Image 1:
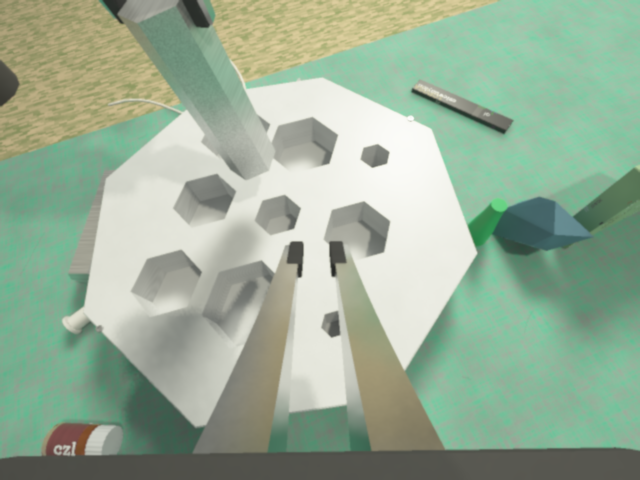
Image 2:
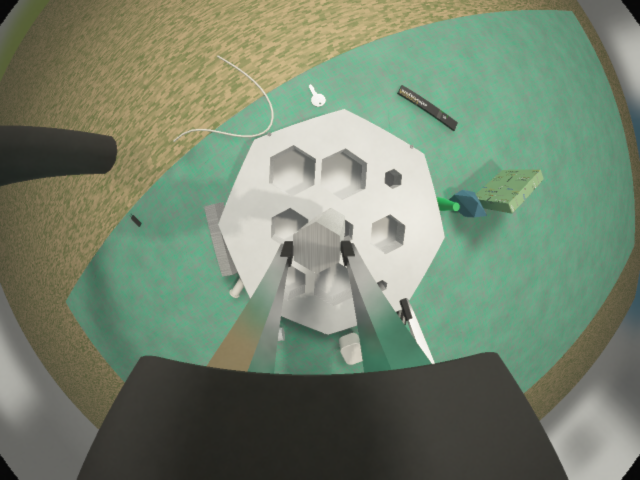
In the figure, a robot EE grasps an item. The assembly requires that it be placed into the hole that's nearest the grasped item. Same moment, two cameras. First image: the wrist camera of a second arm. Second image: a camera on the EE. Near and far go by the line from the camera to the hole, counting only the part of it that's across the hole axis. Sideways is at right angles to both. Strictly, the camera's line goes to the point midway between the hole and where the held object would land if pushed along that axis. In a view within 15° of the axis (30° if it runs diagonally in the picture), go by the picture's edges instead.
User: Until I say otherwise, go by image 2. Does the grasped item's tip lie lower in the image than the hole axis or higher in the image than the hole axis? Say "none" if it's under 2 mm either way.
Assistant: higher

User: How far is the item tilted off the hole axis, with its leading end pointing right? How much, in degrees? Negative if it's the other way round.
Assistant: +9

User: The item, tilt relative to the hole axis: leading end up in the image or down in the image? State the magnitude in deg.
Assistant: 0 deg

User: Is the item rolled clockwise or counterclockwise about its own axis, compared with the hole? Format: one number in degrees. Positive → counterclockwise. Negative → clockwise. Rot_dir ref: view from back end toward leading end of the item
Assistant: +4

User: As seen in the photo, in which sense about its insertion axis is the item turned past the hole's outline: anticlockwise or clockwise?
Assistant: anticlockwise
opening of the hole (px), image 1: [277, 214]
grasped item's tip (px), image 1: [252, 160]
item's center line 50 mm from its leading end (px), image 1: [218, 104]
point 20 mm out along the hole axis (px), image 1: [273, 201]
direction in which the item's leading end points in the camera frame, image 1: [0.22, 0.44, 0.87]
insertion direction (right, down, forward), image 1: [0.07, 0.43, 0.90]
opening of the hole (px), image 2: [340, 231]
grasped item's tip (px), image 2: [331, 223]
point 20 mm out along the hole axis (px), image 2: [341, 234]
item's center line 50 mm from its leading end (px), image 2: [326, 232]
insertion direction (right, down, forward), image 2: [-0.03, -0.21, 0.98]
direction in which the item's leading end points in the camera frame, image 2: [0.13, -0.21, 0.97]
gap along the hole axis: 44 mm
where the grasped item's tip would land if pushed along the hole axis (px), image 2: [328, 218]
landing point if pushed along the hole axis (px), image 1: [265, 194]
